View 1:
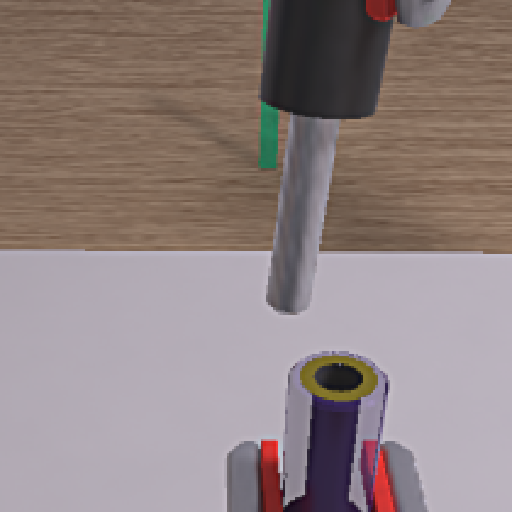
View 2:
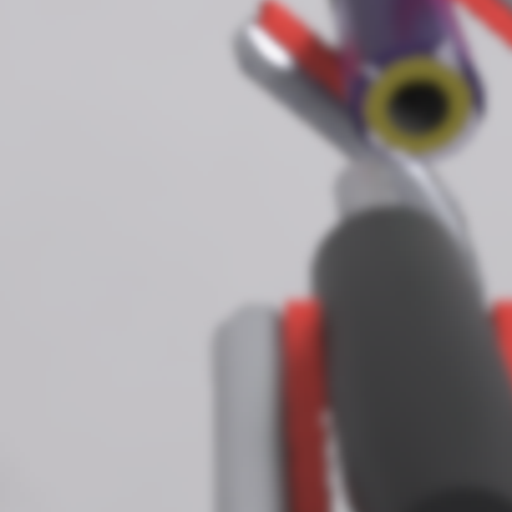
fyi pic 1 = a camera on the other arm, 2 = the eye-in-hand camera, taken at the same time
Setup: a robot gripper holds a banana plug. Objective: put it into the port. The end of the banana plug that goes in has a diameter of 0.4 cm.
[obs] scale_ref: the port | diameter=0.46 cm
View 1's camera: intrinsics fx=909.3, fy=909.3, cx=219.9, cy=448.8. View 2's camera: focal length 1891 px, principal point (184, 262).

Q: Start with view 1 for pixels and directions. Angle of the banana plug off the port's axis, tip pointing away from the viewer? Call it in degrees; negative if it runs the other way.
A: -5

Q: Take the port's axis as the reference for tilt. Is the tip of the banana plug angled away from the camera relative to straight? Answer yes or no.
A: no

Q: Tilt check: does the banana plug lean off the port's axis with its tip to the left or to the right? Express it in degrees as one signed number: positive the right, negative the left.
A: -5

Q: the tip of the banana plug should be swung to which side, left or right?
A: right
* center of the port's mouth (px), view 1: (338, 377)
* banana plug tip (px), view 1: (286, 307)
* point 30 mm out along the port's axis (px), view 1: (373, 41)
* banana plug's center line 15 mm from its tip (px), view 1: (311, 140)
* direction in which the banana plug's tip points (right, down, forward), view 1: [-0.09, 0.81, 0.58]
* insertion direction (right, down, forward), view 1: [0.00, 0.76, 0.64]
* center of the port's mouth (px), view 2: (418, 107)
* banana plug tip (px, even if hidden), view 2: (362, 186)
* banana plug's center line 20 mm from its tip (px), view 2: (391, 291)
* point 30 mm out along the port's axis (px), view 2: (475, 310)
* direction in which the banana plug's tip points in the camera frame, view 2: [0.00, -0.34, 0.94]
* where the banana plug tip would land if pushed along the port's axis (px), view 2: (354, 146)
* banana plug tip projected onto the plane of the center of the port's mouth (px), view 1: (283, 369)

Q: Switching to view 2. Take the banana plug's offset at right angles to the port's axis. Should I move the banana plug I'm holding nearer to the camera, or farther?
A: I should move it nearer.

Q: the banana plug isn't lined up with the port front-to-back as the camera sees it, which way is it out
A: back, away from the camera
